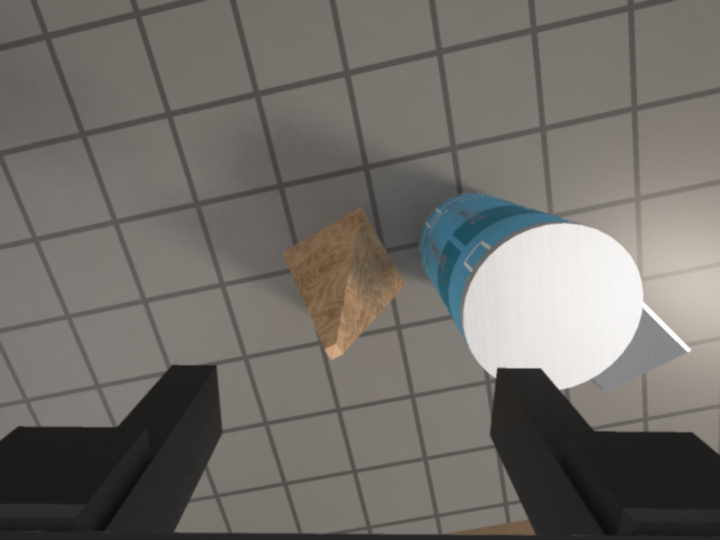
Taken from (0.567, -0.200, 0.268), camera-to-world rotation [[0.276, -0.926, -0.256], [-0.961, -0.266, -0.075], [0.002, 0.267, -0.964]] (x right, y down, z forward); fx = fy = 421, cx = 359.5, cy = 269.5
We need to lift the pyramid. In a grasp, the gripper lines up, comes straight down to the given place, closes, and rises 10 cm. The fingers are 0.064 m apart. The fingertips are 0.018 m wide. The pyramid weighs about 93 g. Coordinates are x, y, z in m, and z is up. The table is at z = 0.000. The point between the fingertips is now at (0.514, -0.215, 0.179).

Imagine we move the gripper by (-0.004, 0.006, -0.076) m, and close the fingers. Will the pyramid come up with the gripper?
No
